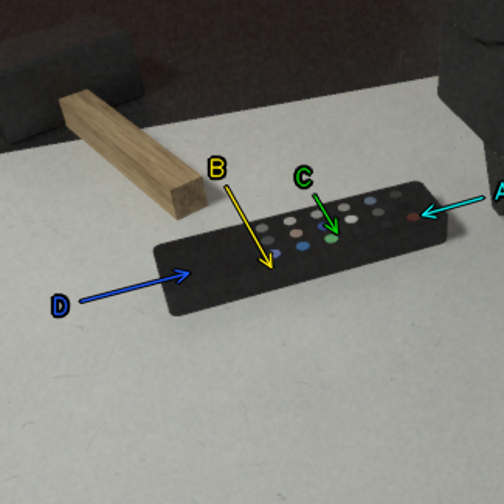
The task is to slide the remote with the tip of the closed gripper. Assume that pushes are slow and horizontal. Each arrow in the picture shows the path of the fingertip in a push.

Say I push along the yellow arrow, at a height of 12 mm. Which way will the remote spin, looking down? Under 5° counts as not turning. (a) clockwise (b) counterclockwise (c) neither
b
